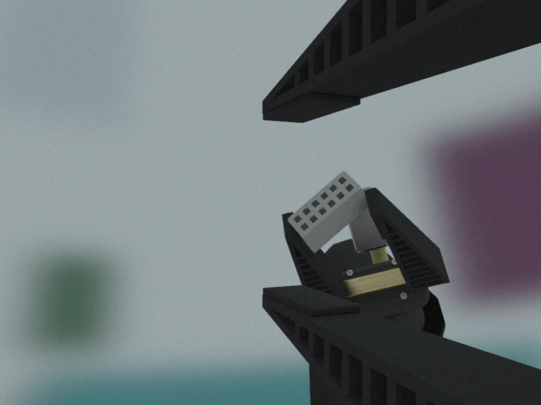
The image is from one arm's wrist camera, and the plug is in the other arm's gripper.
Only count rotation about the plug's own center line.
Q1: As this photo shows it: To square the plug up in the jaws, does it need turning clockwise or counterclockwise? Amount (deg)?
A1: Clockwise, 28.2 deg

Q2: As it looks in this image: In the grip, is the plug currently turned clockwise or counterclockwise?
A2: Counterclockwise

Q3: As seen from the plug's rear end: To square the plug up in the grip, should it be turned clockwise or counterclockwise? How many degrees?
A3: Counterclockwise, 28.2 deg

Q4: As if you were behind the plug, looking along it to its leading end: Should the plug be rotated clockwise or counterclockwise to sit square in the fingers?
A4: Counterclockwise
